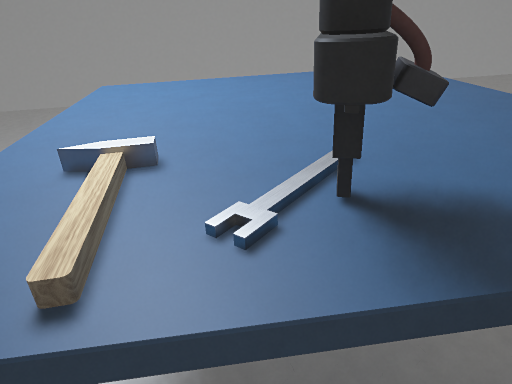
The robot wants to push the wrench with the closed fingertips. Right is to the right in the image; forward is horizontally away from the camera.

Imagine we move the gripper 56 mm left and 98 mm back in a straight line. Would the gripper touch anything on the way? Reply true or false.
false
